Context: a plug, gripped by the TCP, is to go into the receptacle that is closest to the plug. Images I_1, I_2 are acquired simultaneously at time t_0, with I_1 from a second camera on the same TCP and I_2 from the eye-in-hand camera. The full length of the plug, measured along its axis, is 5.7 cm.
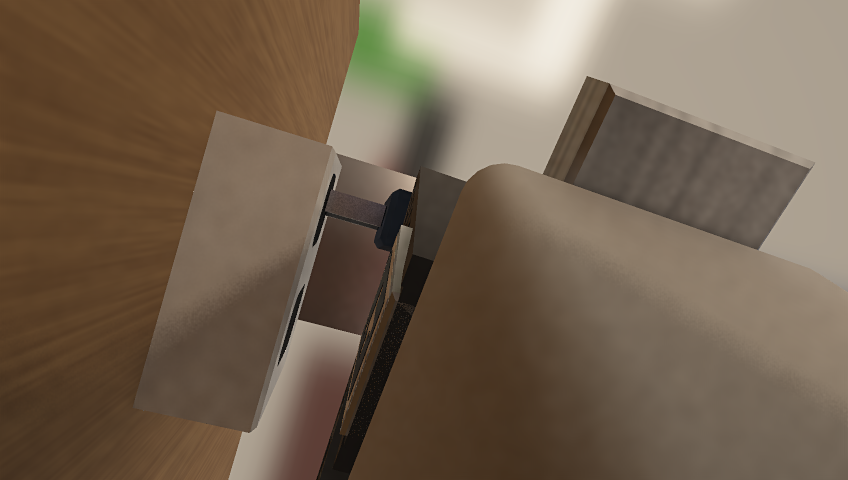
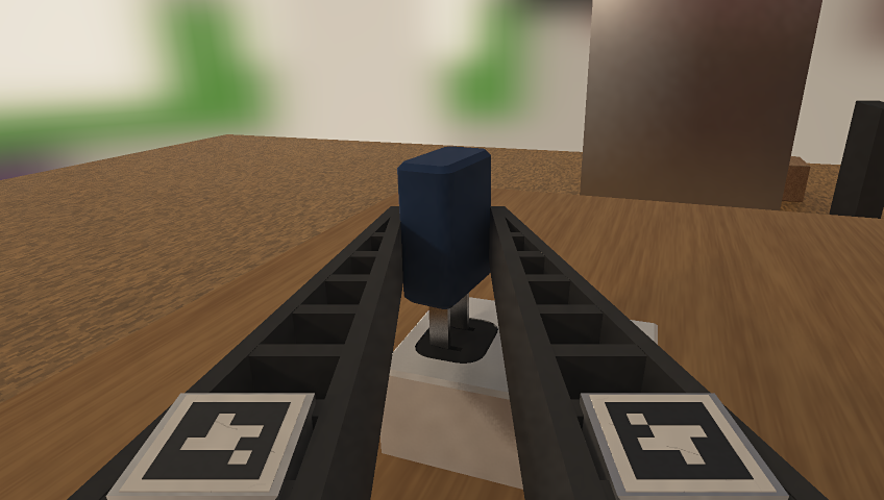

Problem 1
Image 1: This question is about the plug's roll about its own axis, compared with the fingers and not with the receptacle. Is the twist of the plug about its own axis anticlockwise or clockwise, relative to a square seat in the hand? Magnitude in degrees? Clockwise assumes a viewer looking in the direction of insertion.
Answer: Clockwise, 28 degrees
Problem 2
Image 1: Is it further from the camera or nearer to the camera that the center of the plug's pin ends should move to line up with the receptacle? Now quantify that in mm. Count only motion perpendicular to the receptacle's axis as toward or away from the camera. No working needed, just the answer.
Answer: Further, 0.7 mm
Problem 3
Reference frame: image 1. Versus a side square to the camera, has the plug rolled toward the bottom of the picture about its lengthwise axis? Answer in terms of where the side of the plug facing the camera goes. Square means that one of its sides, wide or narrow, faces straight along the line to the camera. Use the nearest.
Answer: No
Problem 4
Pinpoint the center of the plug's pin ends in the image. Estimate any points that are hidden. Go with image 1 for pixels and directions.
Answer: [327, 202]
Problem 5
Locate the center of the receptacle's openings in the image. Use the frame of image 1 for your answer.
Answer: [324, 209]
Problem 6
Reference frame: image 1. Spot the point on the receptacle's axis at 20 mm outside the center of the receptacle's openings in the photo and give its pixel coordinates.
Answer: [389, 228]
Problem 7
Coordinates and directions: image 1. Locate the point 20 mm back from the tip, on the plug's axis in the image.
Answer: [392, 221]
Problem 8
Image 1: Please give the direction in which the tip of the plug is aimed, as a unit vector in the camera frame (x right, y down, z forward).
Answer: [-0.95, -0.28, -0.15]
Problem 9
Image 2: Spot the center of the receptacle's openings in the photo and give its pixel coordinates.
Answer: [457, 337]
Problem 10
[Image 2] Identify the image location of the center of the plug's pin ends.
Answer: [450, 337]
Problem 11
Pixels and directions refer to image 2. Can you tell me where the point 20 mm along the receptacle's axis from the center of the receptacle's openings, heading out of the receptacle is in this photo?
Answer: [456, 278]
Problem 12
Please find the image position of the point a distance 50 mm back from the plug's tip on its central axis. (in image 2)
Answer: [446, 180]
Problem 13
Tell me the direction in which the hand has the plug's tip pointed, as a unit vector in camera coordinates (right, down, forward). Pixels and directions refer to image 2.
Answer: [0.02, 0.94, 0.35]
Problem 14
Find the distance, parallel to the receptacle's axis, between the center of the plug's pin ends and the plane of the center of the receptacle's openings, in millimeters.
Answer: 0.2 mm
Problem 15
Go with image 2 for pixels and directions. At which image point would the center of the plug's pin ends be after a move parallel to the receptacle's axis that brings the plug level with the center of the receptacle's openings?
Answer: [450, 337]
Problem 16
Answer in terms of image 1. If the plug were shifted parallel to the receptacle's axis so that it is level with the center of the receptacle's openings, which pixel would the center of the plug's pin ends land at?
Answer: [326, 202]
